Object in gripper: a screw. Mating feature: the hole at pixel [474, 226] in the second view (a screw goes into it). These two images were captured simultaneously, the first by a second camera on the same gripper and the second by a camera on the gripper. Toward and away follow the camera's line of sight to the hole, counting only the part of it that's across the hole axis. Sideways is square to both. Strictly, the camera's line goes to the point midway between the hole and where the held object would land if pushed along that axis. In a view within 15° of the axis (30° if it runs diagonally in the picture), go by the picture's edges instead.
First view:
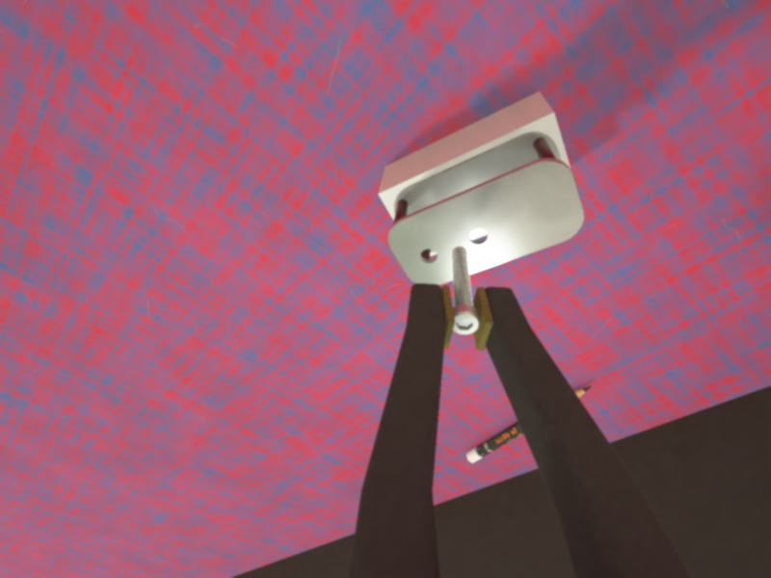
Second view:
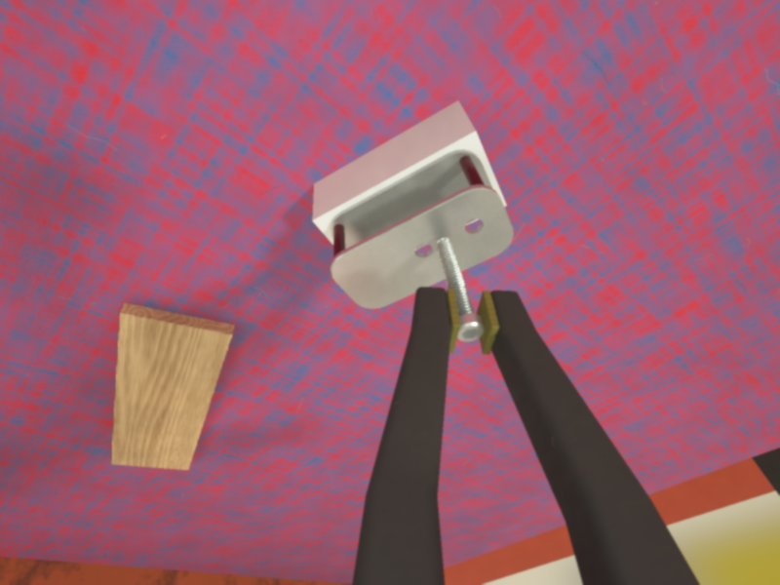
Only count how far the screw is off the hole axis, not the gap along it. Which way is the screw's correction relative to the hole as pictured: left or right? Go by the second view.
Right
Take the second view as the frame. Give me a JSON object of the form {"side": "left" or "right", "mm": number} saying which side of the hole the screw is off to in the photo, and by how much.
{"side": "left", "mm": 12.5}
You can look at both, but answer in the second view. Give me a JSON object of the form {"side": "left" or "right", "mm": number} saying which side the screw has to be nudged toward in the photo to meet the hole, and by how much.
{"side": "right", "mm": 12.5}
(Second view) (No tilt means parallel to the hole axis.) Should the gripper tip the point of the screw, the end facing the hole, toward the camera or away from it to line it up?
Away from it
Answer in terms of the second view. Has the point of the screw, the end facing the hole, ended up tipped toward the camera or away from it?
Toward the camera
